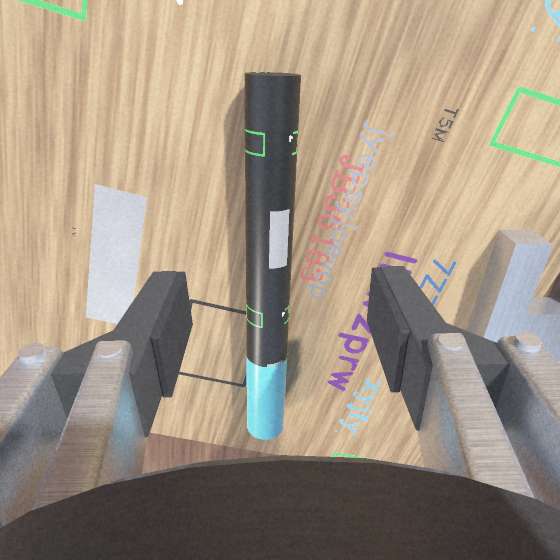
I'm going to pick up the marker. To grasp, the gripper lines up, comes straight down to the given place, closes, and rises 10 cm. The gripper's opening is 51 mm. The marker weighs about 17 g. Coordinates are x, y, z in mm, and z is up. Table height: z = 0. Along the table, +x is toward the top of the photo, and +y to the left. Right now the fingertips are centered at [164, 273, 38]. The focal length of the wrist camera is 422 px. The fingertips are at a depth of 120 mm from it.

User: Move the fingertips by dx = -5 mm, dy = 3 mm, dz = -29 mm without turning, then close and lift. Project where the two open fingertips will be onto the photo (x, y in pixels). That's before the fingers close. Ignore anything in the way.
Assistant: [196, 265] and [341, 262]

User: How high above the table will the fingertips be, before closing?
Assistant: 8 mm

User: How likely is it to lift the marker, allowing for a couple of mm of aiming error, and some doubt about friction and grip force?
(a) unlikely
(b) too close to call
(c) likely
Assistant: b

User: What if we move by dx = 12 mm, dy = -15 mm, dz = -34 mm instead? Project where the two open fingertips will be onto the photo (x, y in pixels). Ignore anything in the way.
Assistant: [247, 216] and [396, 213]
